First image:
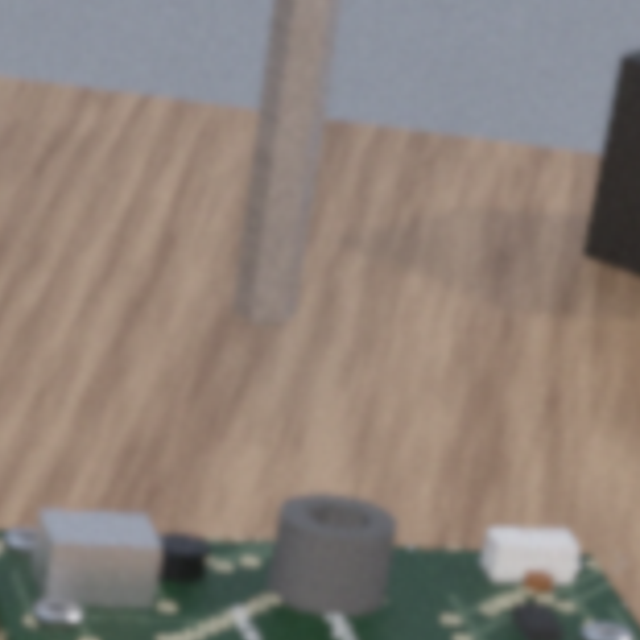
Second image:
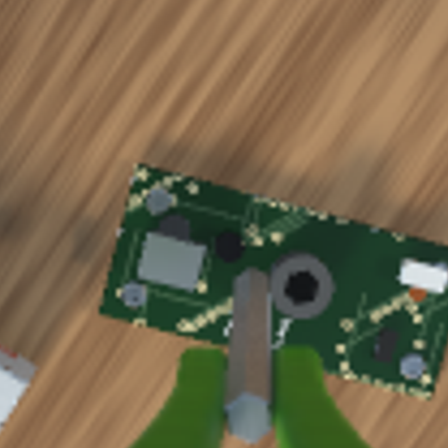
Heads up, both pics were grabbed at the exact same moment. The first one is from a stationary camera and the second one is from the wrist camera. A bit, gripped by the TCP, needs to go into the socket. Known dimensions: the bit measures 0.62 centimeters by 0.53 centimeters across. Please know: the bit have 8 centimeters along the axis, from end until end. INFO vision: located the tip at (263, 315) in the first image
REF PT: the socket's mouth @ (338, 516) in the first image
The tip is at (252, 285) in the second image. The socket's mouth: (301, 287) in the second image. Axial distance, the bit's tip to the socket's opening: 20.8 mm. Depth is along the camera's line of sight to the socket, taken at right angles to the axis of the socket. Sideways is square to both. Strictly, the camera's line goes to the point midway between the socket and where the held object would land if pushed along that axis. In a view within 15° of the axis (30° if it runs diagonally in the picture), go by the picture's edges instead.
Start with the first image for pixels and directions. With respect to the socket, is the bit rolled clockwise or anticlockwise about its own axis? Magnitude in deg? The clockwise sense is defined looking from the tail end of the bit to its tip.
Unclear from this view: probably between 1° anticlockwise and 31° anticlockwise. I'd look again from closer, or from another side.
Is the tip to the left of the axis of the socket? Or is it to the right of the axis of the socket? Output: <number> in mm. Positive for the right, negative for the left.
-10
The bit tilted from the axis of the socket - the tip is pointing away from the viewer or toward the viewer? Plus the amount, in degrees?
away, 4°
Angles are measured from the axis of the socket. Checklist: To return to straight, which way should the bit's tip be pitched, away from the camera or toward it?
The tip should be pitched 4° toward the camera.
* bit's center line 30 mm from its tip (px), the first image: (303, 29)
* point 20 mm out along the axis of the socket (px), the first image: (371, 330)
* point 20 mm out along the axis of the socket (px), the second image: (311, 304)
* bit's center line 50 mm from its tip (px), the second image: (250, 356)
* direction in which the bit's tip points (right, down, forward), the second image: [0.01, -0.24, 0.97]
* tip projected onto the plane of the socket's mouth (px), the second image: (246, 269)
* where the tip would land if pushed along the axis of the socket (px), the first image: (231, 509)
